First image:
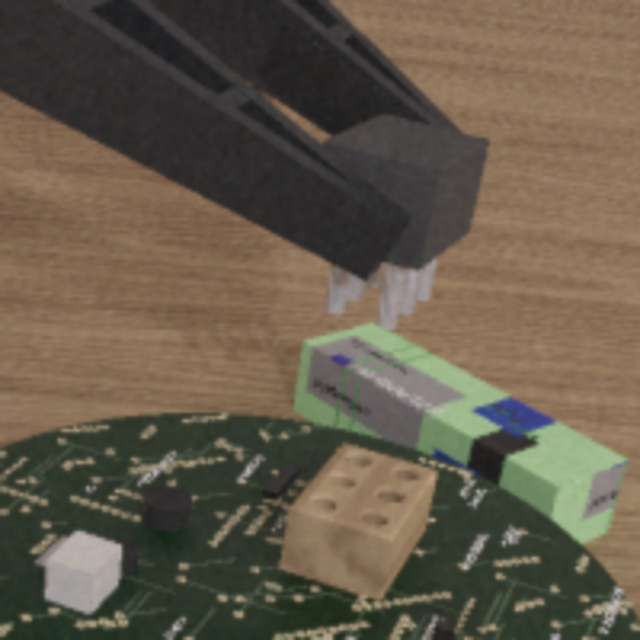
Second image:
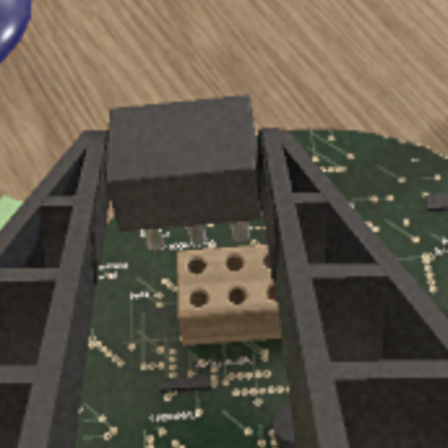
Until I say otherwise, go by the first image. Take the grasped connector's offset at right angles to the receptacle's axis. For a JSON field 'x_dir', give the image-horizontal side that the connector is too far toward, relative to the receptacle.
left
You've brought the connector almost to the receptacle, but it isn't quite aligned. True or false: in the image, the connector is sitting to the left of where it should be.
True
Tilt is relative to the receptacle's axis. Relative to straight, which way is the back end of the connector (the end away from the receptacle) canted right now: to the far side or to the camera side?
Far side
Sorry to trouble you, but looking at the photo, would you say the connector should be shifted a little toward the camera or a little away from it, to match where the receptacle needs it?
toward
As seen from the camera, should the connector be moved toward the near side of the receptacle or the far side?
near
